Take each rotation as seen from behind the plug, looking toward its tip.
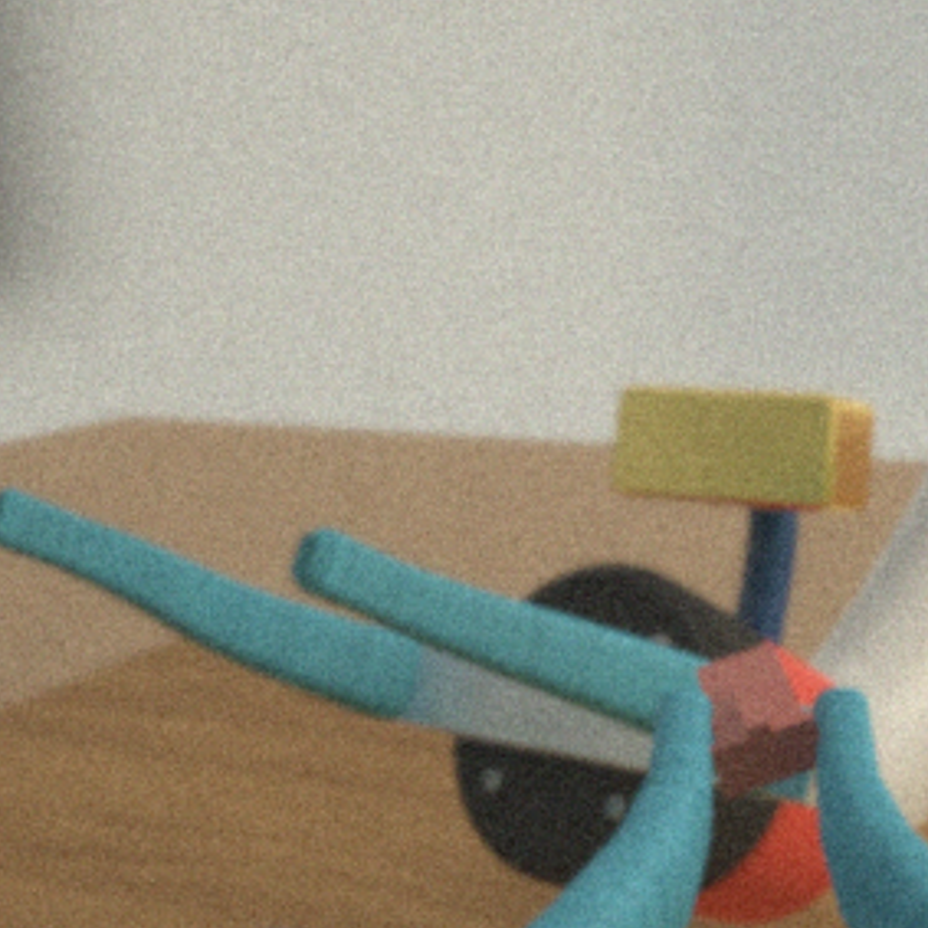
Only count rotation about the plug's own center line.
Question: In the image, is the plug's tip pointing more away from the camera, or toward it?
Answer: away

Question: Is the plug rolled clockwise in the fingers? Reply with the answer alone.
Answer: no
